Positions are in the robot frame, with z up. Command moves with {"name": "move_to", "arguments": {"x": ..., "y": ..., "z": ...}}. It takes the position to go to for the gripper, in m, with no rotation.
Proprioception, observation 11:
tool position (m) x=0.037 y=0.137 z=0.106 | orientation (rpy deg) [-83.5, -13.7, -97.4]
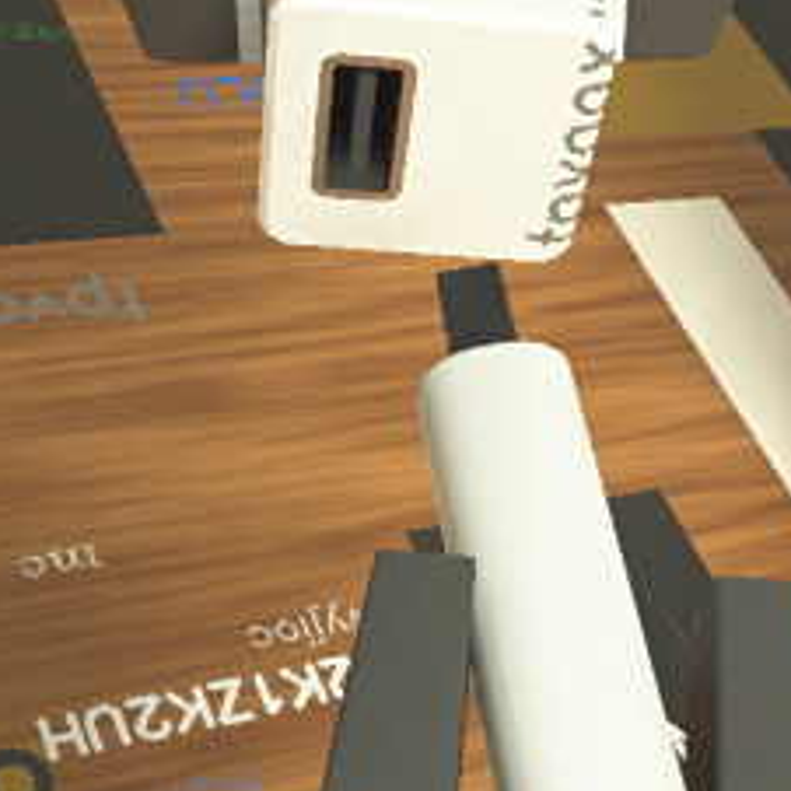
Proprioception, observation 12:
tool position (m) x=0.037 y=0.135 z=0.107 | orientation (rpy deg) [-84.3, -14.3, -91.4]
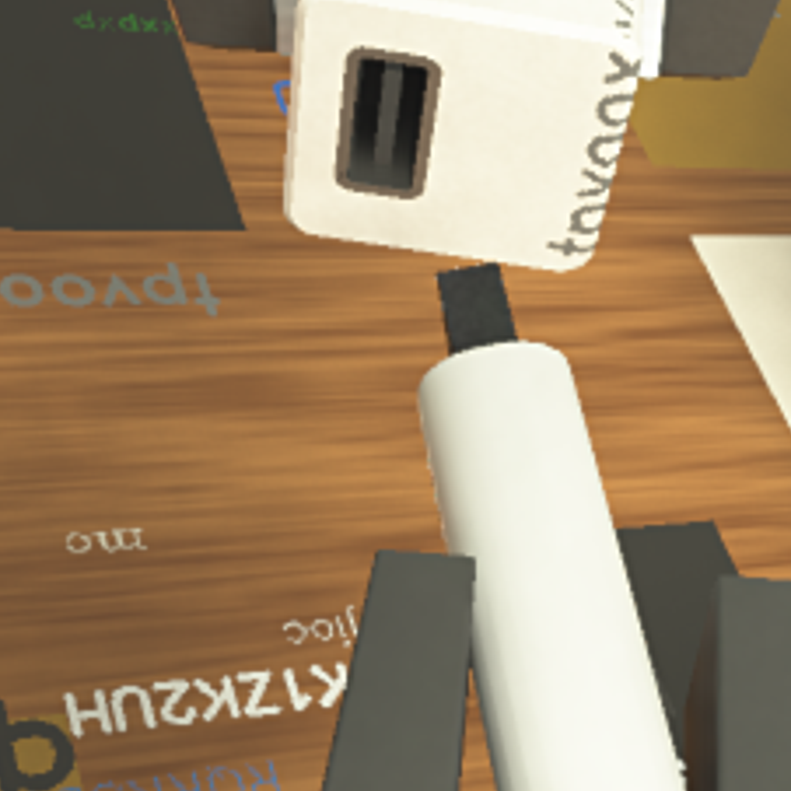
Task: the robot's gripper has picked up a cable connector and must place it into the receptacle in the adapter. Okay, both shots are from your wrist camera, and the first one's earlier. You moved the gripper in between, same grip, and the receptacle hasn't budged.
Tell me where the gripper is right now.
x=0.037 y=0.135 z=0.107

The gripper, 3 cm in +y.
{"name": "move_to", "arguments": {"x": 0.037, "y": 0.165, "z": 0.107}}

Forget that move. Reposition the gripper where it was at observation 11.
{"name": "move_to", "arguments": {"x": 0.037, "y": 0.137, "z": 0.106}}
